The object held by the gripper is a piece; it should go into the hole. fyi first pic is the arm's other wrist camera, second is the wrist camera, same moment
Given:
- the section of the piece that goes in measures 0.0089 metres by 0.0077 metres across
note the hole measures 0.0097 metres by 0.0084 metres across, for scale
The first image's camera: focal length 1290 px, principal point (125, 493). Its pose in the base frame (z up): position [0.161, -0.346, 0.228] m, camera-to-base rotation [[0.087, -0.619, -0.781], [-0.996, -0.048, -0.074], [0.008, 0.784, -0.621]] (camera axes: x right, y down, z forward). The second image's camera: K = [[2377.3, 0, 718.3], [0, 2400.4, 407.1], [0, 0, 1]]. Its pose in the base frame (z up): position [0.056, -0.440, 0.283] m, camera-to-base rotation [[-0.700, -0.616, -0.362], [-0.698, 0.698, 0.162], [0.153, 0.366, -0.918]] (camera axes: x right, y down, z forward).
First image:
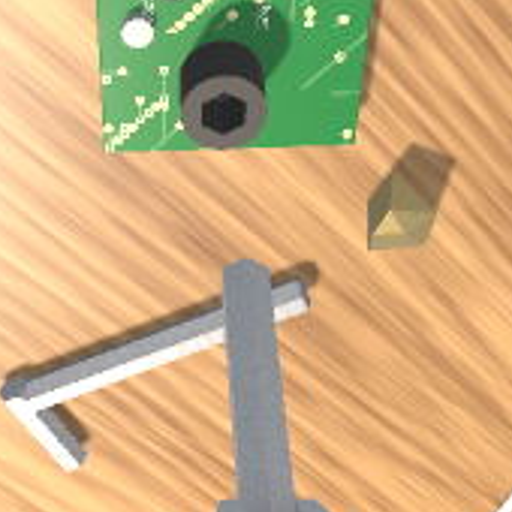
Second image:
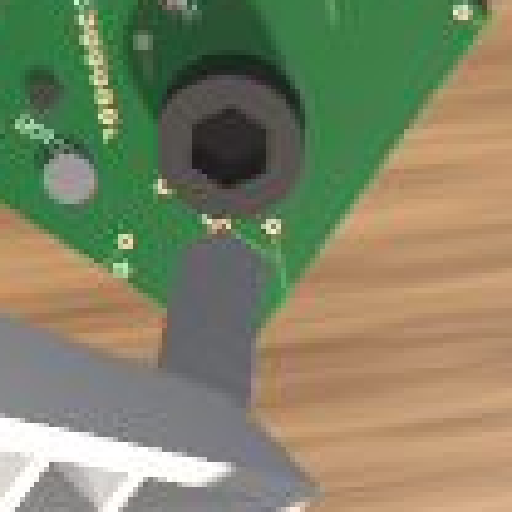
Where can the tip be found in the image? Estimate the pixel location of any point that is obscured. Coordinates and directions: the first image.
(244, 275)
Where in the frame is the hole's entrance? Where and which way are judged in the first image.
(224, 114)
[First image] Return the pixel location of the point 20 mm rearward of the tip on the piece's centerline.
(252, 360)
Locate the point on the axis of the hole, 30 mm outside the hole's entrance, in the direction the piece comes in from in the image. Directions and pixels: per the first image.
(233, 216)
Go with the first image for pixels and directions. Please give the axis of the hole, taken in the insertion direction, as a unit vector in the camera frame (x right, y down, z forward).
[-0.01, -0.78, 0.62]
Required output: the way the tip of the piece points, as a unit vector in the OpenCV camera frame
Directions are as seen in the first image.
[-0.01, -0.78, 0.62]
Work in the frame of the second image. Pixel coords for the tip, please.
(218, 269)
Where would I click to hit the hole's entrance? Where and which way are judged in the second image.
(229, 148)
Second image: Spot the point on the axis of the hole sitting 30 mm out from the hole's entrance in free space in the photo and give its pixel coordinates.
(218, 228)
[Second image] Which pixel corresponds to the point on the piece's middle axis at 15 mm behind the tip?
(211, 322)
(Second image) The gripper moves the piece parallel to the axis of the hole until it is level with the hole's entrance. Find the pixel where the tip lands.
(234, 142)
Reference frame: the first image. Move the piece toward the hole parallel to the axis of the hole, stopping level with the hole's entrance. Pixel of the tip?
(228, 114)
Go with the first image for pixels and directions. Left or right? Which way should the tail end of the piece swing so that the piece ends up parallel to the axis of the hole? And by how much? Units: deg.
0°
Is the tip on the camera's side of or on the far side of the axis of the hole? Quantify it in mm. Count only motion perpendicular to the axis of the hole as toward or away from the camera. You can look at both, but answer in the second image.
0.8 mm to the camera's side
